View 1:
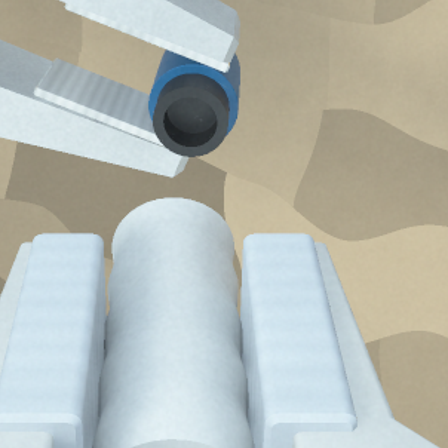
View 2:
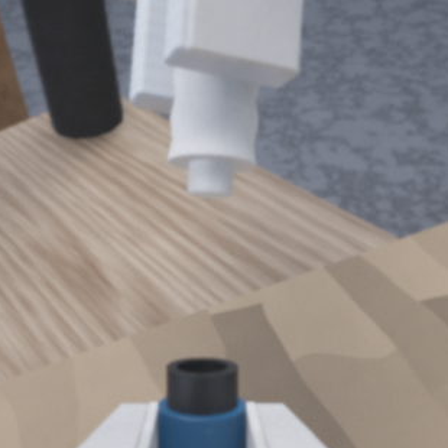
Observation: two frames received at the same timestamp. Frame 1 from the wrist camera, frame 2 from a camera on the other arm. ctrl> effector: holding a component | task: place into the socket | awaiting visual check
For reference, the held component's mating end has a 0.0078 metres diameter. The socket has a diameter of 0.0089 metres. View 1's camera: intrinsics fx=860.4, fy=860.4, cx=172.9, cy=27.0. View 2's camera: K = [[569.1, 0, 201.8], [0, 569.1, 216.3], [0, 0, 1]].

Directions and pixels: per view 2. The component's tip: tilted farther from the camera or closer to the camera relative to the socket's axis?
Closer

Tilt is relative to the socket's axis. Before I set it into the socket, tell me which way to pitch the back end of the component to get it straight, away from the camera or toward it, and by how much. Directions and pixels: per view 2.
Toward the camera by 7.2°

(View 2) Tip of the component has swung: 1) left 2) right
1

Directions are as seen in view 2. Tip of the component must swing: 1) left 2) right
2

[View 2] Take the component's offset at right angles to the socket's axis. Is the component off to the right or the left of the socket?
It's off to the right.

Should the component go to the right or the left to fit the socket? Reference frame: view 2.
It should go to the left.

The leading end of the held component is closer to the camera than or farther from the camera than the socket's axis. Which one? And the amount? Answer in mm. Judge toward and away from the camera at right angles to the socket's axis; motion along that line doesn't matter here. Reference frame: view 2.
Farther, 0.6 mm
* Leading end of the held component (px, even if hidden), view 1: [173, 223]
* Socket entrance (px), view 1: [190, 122]
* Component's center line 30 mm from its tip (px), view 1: [173, 404]
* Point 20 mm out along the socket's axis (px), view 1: [179, 179]
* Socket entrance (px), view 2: [202, 366]
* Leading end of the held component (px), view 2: [209, 195]
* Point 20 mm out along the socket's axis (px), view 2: [202, 250]
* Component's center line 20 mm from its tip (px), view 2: [216, 84]
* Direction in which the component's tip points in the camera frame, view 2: [-0.06, 0.99, -0.12]
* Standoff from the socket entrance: 29.6 mm
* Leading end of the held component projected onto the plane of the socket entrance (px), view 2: [209, 365]
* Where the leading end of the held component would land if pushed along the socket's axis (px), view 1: [190, 130]

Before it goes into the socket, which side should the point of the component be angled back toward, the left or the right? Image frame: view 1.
It should be angled back toward the right.

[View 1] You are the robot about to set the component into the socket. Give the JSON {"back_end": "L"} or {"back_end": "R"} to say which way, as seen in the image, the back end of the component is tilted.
{"back_end": "R"}
